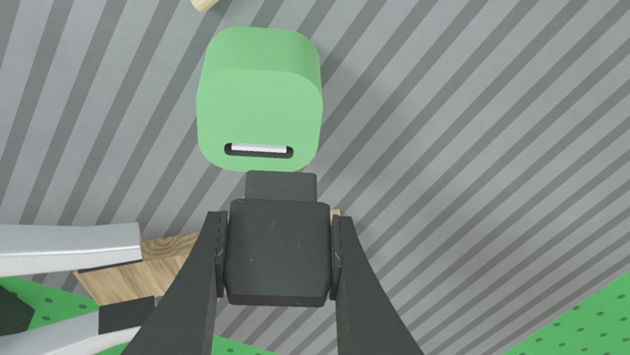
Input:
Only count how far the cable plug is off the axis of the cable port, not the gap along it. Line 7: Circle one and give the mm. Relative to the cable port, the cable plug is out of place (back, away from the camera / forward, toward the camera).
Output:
Back, away from the camera, 0.8 mm
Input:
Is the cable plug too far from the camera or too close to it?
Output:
Too far from the camera, by 0.8 mm.
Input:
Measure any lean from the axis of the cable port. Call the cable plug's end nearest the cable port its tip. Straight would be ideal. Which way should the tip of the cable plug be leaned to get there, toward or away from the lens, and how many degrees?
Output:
Away from the lens, 10.3°
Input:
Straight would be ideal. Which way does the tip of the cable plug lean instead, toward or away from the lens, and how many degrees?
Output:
Toward the lens, 10.3°
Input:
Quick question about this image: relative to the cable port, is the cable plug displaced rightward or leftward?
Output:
It's displaced rightward.
